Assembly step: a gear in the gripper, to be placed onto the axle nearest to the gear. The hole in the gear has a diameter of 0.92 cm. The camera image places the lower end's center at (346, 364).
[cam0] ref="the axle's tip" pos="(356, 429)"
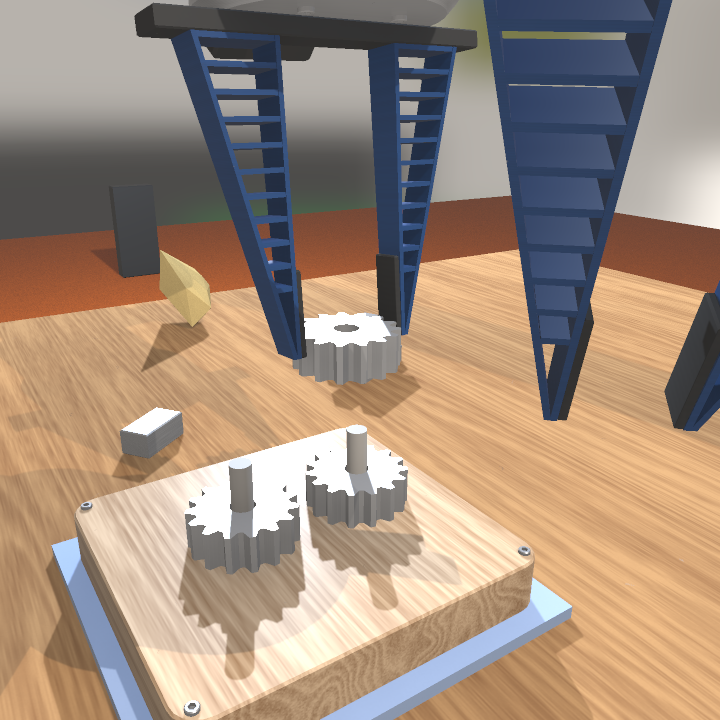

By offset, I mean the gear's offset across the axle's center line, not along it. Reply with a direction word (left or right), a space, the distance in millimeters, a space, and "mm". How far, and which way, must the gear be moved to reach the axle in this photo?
right 3.9 mm

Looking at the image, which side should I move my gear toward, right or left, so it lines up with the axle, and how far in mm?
Right, 3.9 mm

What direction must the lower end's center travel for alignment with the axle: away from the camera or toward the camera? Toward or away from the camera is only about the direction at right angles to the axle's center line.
Toward

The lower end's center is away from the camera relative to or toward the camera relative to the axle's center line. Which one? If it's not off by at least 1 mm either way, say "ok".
Away

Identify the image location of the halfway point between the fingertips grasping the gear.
(345, 343)

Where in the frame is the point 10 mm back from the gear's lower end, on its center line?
(346, 337)

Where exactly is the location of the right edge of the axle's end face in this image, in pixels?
(367, 429)

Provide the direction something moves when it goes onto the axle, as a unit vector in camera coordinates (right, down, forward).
[-0.01, 0.94, 0.35]

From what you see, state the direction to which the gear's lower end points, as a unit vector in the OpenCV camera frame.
[-0.01, 0.94, 0.35]

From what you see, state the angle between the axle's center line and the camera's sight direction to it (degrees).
63°

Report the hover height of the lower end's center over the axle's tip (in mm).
25.1 mm

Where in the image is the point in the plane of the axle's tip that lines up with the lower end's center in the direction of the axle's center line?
(346, 426)

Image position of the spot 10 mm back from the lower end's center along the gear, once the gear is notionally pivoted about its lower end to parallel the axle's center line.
(346, 337)
